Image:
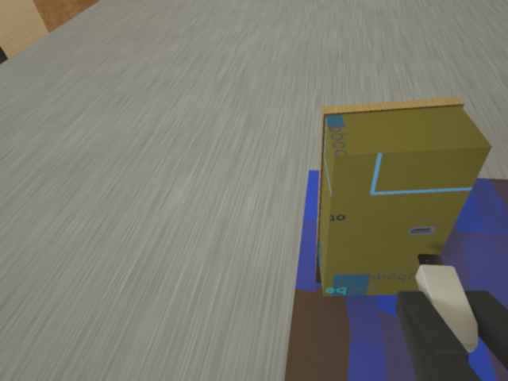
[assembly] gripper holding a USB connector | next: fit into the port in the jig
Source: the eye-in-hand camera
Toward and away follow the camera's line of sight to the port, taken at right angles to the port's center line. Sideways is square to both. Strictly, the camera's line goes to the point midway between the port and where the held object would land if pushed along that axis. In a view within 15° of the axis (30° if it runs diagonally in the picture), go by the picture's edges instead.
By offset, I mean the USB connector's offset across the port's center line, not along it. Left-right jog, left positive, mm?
-1.1 mm

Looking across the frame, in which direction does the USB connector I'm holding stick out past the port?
To the left.

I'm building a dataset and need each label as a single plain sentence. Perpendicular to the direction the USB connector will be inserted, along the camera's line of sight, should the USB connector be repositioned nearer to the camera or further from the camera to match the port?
It should be repositioned nearer to the camera.

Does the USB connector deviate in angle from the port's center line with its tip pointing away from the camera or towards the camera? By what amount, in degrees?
away, 6°

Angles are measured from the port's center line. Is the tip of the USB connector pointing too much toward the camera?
No

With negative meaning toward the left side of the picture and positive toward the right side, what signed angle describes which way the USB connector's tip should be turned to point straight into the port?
-2°

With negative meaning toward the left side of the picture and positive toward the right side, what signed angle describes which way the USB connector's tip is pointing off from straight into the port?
+2°

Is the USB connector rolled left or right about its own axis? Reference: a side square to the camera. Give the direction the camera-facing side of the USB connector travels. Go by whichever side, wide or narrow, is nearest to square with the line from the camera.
right

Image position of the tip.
[428, 255]

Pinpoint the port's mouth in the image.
[422, 230]

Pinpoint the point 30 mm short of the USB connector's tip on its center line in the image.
[455, 331]

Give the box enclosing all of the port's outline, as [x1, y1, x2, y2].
[410, 228, 433, 233]

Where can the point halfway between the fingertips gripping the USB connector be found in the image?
[440, 302]

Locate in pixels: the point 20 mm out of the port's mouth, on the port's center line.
[440, 275]

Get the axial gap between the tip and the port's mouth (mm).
10.1 mm

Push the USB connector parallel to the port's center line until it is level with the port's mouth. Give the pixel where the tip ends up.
[420, 234]
